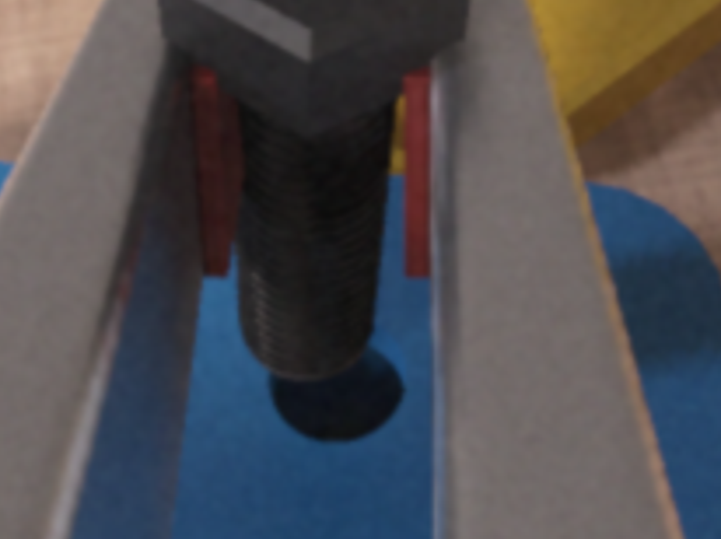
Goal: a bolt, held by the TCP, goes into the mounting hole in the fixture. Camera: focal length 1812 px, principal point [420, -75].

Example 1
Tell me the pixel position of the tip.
[307, 320]
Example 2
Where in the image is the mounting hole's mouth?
[337, 376]
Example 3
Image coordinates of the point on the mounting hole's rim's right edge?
[406, 369]
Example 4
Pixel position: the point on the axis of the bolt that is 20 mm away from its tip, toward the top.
[310, 207]
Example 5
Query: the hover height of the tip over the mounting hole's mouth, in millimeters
11.3
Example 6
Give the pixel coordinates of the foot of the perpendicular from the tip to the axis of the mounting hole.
[332, 319]
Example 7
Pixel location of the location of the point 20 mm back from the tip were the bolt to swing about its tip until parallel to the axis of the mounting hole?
[294, 201]
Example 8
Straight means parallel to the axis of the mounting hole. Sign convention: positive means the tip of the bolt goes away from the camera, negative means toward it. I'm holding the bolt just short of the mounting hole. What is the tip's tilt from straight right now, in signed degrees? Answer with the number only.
2
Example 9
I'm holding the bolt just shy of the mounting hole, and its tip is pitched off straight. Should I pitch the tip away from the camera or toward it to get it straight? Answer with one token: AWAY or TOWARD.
TOWARD
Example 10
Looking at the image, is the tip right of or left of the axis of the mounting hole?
Left
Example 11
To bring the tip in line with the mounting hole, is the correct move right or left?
Right
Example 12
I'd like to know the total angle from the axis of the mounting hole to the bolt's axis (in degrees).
4
